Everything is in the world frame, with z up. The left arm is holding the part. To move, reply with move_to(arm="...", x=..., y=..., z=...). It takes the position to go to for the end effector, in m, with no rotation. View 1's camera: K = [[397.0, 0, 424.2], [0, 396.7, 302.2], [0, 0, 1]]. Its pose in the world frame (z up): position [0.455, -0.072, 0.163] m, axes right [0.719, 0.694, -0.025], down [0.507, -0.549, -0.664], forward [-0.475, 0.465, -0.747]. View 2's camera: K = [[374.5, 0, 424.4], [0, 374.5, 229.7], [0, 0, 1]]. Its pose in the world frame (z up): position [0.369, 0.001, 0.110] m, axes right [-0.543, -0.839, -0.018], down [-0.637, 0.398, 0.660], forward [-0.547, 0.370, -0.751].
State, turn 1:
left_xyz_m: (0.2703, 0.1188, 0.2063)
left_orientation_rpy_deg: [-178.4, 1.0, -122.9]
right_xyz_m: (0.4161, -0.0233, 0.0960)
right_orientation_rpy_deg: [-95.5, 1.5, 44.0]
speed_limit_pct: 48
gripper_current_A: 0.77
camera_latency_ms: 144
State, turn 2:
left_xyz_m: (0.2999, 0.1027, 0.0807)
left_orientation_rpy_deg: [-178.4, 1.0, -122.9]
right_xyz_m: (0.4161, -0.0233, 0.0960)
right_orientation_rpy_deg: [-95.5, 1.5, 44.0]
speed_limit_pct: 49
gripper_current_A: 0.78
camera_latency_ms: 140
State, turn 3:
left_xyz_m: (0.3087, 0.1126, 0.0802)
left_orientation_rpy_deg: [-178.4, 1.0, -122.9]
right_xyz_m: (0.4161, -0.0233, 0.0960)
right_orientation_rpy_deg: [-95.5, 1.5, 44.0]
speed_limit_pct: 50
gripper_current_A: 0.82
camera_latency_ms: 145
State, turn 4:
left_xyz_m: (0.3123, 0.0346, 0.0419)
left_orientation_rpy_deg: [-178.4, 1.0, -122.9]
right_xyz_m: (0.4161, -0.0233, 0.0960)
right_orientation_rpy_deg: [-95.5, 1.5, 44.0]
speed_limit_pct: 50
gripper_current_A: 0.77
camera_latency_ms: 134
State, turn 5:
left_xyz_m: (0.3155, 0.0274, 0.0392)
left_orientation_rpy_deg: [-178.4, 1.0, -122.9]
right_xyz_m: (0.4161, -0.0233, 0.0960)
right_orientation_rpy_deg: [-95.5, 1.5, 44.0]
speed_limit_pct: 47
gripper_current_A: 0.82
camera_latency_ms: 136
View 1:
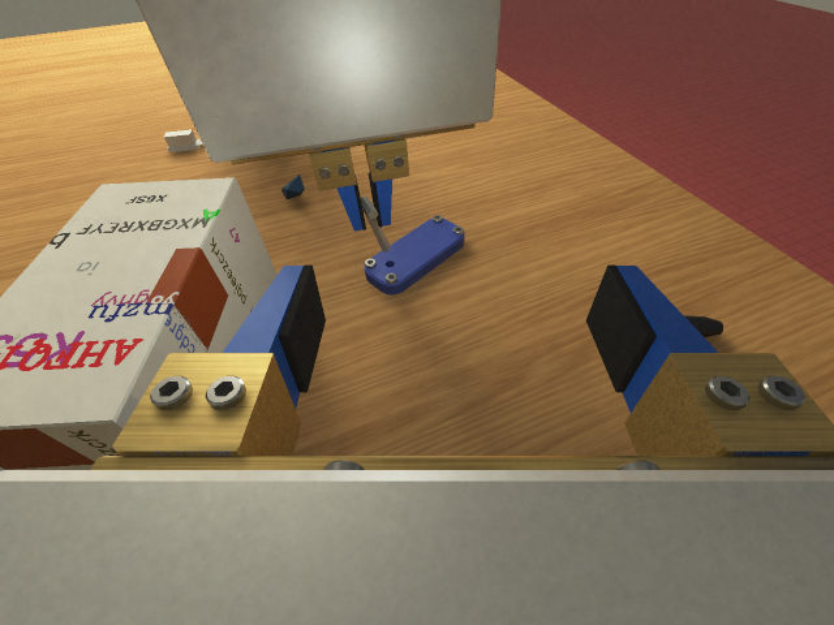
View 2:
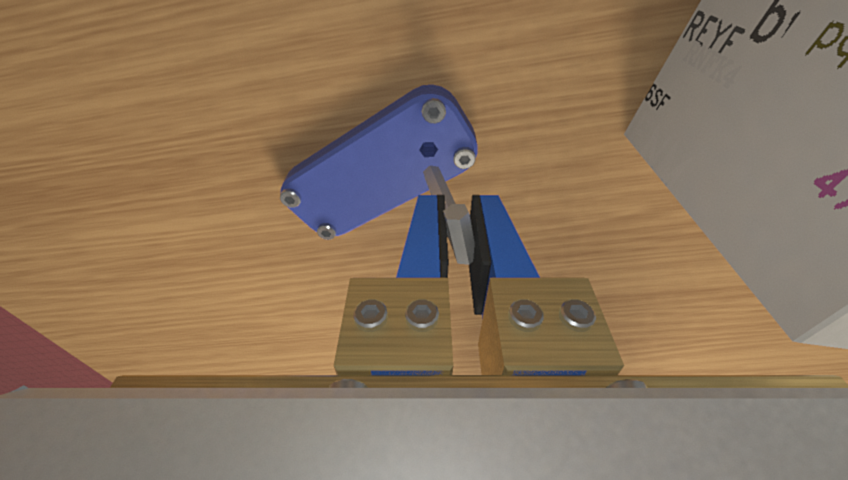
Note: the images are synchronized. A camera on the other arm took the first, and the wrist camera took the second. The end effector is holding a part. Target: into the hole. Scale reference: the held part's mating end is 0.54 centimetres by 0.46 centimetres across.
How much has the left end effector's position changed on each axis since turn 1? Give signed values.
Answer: (0.0452, -0.0914, -0.1671)
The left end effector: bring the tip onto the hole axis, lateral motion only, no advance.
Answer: move_to(arm="left", x=0.3171, y=0.0274, z=0.0392)
